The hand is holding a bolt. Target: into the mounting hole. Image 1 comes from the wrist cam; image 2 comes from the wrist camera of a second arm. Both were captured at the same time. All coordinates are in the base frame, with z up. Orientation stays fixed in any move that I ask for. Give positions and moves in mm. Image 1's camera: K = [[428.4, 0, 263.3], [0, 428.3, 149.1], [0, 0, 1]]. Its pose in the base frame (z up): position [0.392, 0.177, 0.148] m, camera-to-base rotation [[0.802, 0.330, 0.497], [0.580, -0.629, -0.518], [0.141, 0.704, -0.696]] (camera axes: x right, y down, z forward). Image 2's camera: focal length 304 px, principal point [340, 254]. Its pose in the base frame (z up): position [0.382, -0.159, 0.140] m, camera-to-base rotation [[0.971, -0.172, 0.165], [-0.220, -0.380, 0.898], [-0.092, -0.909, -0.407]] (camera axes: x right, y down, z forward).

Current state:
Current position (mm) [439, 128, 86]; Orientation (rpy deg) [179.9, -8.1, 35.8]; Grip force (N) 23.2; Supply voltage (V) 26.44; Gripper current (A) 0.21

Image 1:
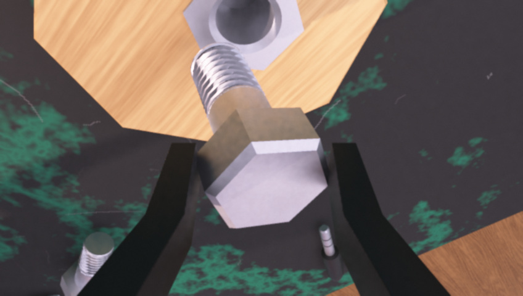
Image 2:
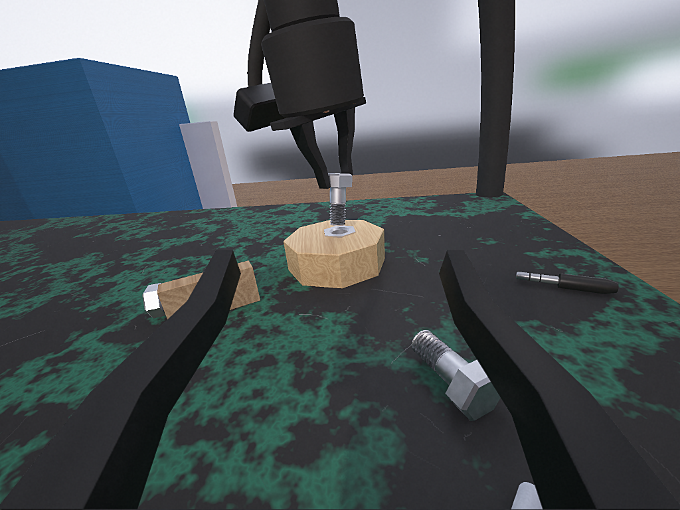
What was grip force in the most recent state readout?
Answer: 23.2 N
